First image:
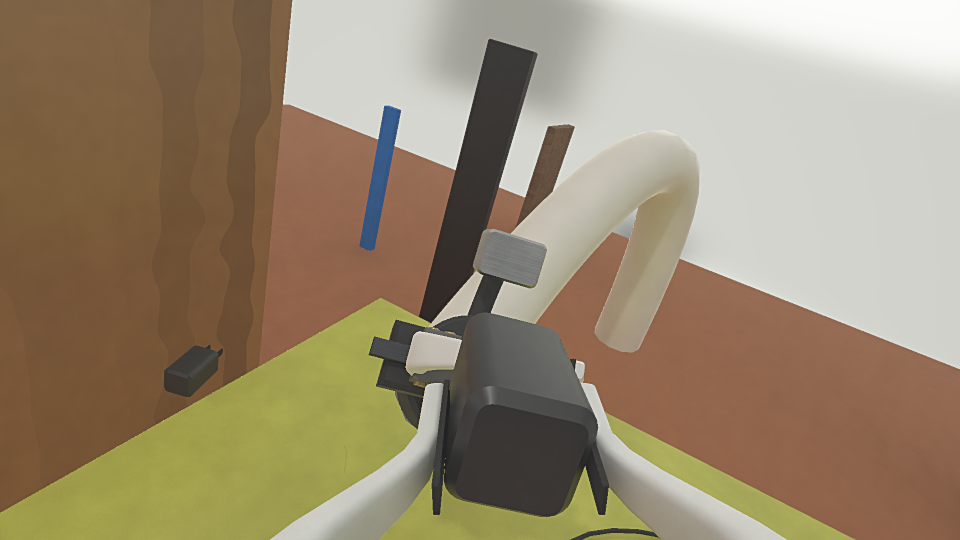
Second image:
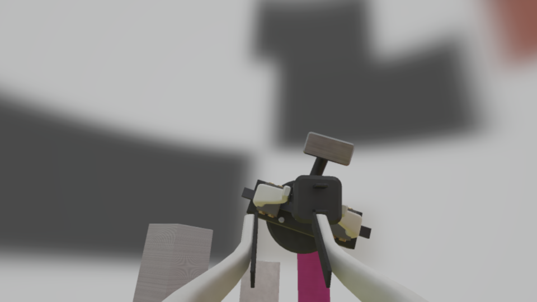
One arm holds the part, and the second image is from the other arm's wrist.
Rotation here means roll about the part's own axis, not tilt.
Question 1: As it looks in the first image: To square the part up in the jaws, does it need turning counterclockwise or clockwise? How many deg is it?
15° counterclockwise
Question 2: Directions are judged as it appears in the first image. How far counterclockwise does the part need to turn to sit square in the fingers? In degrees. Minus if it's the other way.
15
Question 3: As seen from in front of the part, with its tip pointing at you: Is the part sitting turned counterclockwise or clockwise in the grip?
counterclockwise
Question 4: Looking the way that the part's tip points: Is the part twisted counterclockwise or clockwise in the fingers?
clockwise
